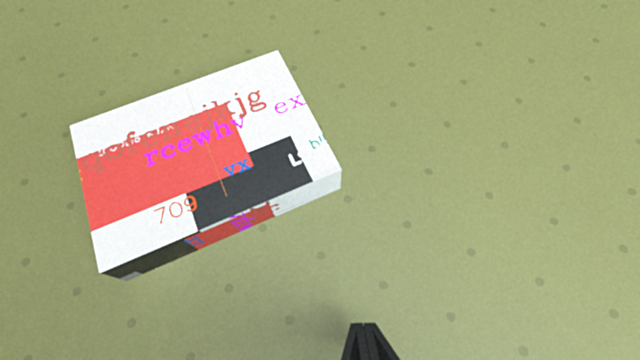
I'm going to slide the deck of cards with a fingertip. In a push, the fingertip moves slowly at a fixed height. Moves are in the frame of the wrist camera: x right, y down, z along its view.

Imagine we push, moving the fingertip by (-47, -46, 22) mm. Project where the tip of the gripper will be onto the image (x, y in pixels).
(225, 189)

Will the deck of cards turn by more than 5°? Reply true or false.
false
